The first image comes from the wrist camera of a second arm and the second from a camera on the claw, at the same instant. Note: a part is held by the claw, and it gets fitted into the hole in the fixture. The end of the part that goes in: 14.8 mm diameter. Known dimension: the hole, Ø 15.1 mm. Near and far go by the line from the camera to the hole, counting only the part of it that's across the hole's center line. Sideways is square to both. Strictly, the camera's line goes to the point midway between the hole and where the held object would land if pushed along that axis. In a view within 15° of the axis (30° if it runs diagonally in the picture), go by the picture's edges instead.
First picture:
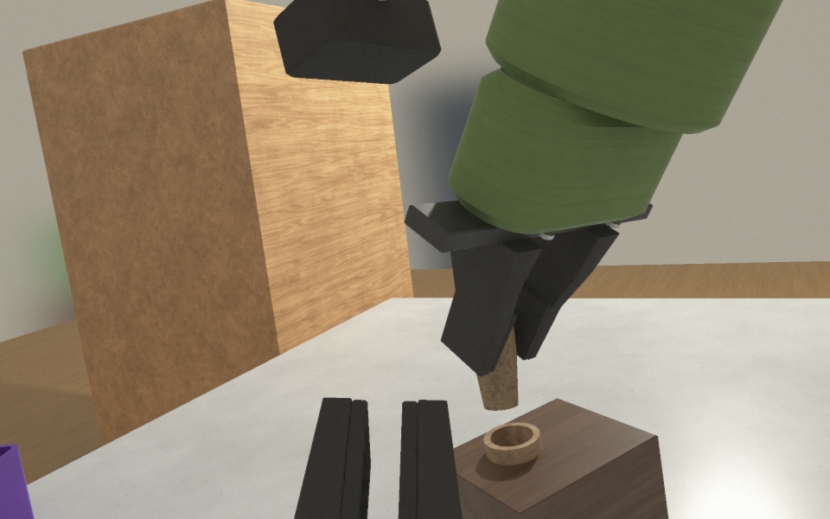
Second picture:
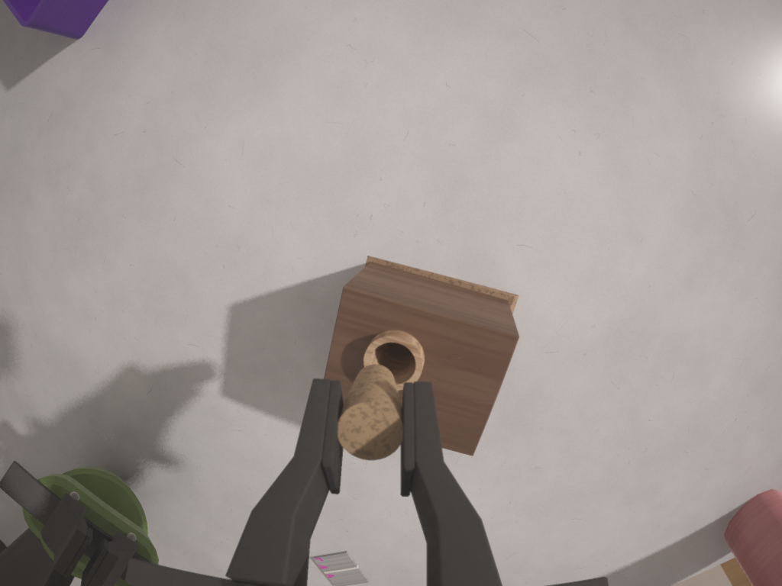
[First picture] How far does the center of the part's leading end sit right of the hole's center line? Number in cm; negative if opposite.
-0.17
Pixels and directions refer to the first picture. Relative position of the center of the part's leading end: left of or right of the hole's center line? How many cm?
left, 0.17 cm
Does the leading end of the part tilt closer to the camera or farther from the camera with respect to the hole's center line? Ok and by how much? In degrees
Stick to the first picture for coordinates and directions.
closer, 10°
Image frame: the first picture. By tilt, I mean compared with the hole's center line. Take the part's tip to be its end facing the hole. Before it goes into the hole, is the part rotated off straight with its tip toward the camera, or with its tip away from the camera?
It's rotated with its tip toward the camera.
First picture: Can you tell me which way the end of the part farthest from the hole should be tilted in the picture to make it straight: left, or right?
Left
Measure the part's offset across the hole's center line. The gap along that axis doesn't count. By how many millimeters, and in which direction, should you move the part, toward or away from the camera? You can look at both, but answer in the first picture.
2.9 mm away from the camera
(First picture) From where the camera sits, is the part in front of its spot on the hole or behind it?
in front
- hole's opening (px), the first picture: [511, 435]
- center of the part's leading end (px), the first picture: [501, 405]
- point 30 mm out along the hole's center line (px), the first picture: [497, 354]
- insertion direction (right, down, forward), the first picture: [0.19, 0.96, 0.21]
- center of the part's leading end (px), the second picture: [375, 382]
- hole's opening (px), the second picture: [392, 363]
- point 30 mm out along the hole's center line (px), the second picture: [374, 408]
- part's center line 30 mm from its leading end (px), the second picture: [370, 427]
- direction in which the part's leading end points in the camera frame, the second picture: [0.00, -0.17, 0.99]
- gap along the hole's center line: 1.29 cm
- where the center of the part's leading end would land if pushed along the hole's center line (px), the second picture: [383, 365]
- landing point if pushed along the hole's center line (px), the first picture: [507, 440]
